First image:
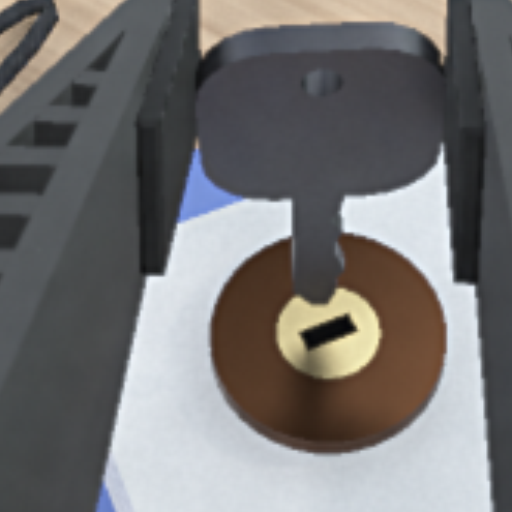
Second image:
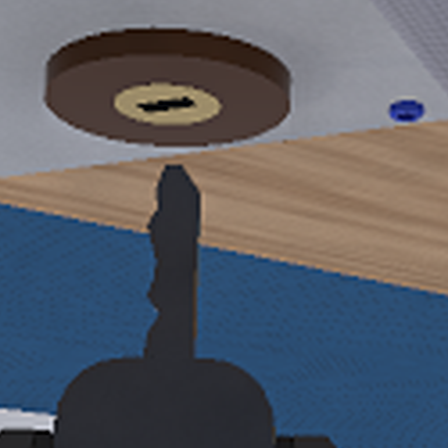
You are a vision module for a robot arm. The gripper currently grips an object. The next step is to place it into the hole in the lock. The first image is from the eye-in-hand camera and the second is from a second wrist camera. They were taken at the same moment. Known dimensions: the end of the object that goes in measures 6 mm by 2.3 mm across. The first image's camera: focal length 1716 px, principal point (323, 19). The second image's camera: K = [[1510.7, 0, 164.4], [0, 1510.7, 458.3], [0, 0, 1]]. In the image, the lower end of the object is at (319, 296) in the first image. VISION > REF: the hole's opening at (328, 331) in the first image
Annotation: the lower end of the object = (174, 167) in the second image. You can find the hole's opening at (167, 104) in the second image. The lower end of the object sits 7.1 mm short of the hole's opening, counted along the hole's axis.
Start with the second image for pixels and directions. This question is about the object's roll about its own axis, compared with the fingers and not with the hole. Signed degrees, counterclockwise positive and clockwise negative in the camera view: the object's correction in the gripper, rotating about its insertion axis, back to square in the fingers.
-6°
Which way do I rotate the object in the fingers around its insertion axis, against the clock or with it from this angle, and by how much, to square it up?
With the clock, 6°
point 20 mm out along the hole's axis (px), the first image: (330, 240)
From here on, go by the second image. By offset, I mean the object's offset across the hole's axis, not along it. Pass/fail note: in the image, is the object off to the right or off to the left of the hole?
Off to the right
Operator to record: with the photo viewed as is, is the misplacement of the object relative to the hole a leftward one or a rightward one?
Rightward
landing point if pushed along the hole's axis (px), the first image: (318, 327)
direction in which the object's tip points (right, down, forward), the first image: [-0.01, 0.64, 0.76]
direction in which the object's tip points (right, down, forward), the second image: [0.04, -0.99, 0.13]
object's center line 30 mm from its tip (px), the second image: (164, 430)
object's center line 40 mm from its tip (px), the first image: (320, 79)
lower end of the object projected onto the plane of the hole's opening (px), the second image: (177, 106)
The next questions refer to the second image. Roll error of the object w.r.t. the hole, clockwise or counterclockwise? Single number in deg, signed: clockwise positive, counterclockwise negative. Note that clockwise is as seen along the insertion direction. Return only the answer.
20
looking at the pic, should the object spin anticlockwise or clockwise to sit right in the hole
anticlockwise
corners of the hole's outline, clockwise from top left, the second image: (135, 104), (187, 96), (198, 105), (147, 112)
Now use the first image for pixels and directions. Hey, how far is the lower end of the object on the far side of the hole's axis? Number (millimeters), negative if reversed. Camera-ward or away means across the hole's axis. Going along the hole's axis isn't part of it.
0.5
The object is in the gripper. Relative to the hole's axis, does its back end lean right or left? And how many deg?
0°
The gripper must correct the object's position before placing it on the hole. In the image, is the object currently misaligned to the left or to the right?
To the left
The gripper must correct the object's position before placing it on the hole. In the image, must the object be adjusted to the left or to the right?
To the right
